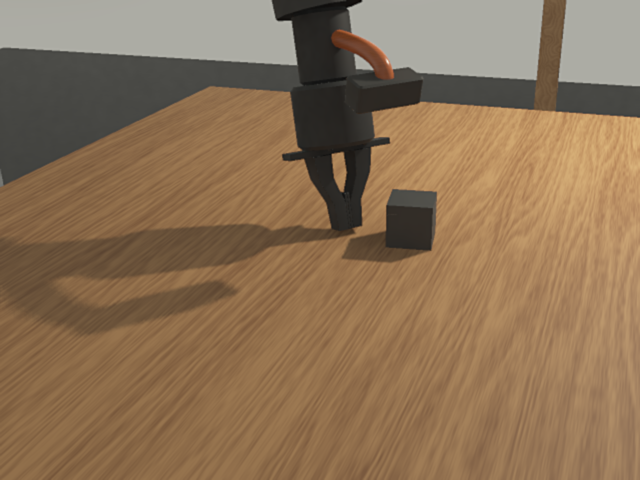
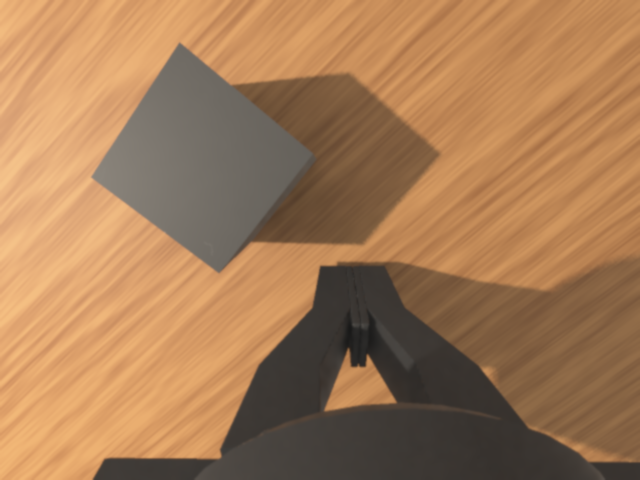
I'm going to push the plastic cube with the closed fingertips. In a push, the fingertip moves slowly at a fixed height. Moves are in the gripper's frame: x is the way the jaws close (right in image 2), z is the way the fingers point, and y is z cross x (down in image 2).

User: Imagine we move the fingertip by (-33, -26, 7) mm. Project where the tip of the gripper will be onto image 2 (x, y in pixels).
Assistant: (257, 210)

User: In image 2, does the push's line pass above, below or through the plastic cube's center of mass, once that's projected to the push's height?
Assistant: Below it

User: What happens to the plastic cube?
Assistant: It slides, and turns clockwise by about 25° (seen from above).
